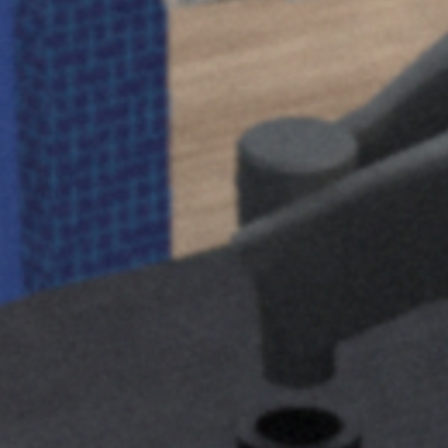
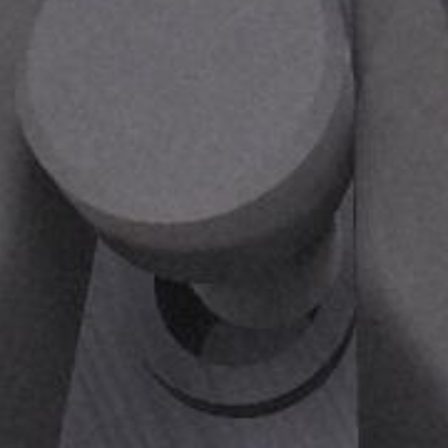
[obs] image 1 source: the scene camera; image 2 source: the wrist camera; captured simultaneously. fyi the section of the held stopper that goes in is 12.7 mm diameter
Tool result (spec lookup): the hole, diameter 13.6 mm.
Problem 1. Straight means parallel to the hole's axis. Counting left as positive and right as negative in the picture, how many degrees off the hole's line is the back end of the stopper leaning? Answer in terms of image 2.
4°
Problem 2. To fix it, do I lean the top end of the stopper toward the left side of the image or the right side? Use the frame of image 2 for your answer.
Right side
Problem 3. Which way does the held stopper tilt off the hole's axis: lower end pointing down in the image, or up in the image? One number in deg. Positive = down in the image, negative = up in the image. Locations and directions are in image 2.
0
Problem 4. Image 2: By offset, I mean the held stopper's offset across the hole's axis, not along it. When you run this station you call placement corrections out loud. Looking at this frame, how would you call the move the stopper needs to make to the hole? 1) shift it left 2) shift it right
1
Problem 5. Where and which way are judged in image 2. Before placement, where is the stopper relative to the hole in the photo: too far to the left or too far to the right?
It's too far to the right.
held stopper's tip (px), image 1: [297, 369]
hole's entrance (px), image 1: [298, 425]
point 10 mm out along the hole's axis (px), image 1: [298, 366]
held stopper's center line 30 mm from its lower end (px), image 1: [296, 192]
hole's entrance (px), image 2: [239, 277]
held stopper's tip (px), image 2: [264, 247]
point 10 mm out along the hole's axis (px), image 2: [230, 243]
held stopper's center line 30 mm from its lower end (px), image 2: [202, 107]
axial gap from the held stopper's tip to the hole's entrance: 8.3 mm
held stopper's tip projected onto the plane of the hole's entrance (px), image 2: [269, 275]
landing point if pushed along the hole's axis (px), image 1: [298, 418]
